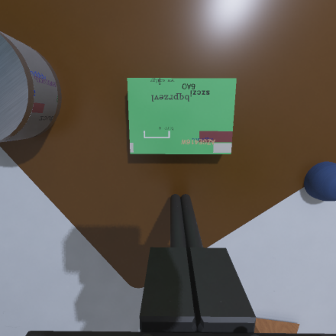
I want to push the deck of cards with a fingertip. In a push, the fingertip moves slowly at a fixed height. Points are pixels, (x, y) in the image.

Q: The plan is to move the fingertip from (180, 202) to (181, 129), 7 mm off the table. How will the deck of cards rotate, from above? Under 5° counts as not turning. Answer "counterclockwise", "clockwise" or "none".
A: none
